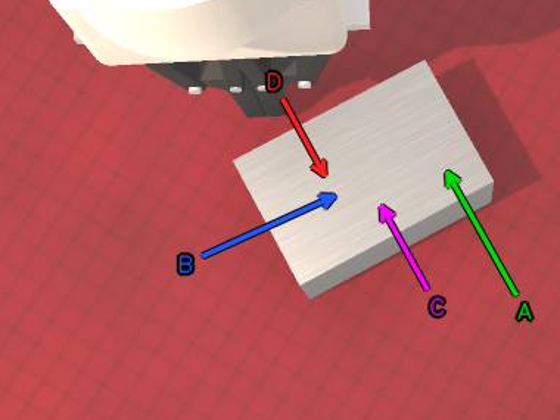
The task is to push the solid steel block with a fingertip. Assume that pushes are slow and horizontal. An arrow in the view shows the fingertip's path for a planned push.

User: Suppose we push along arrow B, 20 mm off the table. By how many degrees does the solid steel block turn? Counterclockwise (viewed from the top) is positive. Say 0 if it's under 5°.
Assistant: 0
